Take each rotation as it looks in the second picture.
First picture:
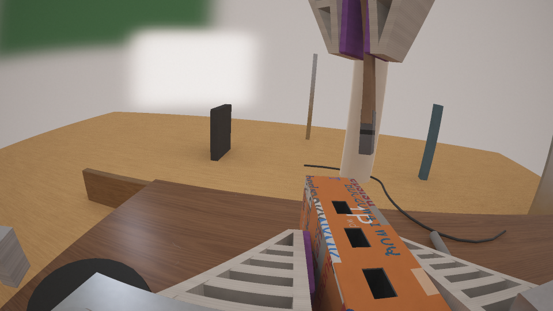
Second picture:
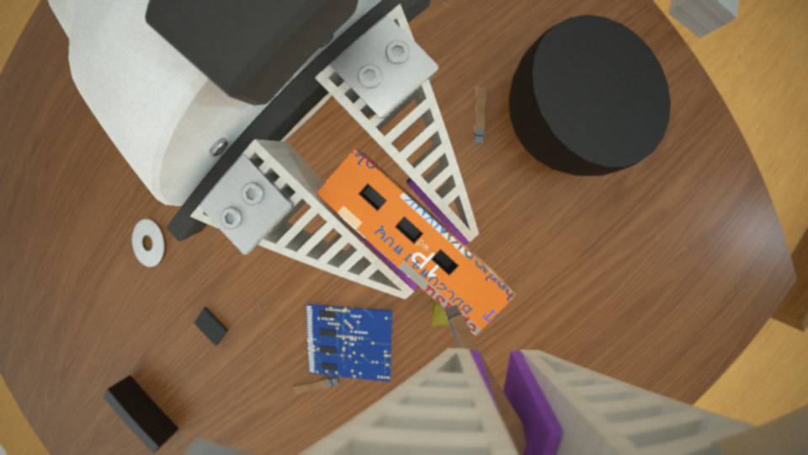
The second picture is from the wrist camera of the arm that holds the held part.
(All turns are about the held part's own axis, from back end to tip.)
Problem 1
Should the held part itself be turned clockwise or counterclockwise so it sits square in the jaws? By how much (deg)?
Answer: 22° clockwise
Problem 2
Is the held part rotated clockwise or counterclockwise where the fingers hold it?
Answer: counterclockwise
